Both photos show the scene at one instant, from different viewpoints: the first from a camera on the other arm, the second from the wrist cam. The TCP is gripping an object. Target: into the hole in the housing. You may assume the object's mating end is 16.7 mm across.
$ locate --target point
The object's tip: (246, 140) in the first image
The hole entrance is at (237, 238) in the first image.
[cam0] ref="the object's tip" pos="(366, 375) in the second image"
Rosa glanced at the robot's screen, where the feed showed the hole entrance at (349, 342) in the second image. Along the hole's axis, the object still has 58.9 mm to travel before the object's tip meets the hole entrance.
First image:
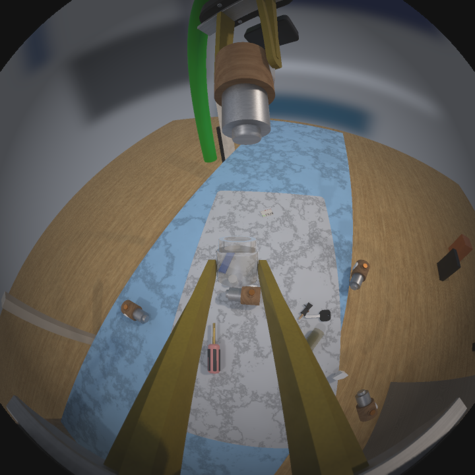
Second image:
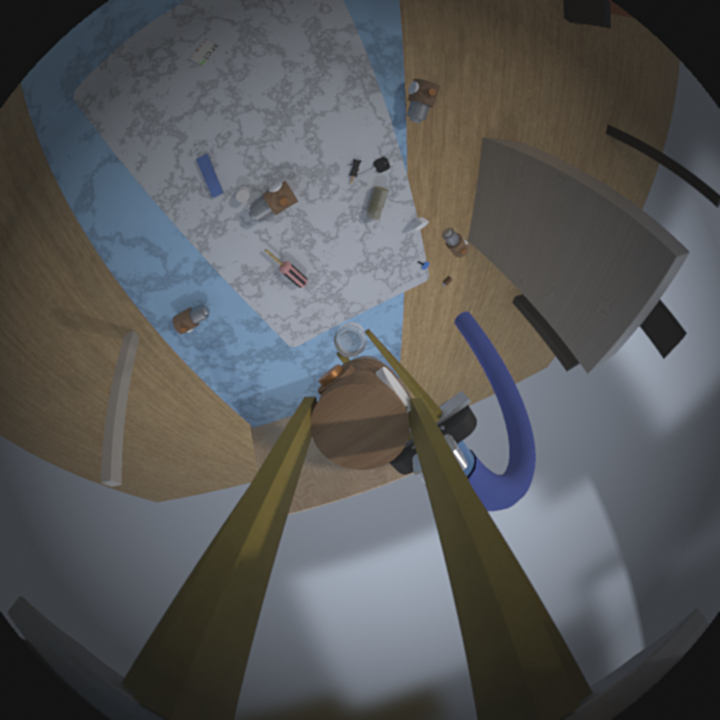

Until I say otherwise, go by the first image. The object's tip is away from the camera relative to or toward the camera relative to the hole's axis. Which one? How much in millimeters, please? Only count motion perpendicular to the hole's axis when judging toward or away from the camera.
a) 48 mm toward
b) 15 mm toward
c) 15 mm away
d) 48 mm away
b
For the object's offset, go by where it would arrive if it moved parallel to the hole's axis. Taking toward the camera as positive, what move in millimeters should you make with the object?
-15 mm
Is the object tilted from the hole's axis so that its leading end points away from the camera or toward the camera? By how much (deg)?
toward, 1 deg
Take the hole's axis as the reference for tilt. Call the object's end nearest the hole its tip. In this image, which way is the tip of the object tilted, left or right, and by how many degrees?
Right, 2 degrees
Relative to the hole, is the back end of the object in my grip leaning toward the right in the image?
No
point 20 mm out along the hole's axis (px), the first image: (237, 207)
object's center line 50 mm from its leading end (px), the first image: (243, 76)
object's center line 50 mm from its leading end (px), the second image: (361, 410)
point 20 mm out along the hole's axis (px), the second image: (348, 348)
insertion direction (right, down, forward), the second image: [0.02, -0.25, 0.97]
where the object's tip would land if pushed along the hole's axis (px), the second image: (365, 353)
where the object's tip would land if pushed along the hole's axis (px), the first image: (246, 243)
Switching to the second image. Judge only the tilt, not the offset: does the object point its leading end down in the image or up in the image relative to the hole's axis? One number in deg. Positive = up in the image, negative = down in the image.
0
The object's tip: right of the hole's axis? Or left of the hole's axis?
right
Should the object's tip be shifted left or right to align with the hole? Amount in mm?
left, 13 mm
